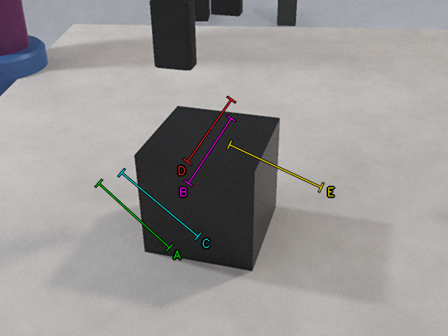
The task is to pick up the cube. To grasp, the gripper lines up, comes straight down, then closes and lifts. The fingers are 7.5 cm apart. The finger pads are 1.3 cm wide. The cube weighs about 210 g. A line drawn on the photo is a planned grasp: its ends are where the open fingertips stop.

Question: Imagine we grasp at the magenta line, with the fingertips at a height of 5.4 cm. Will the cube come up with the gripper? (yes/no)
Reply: yes
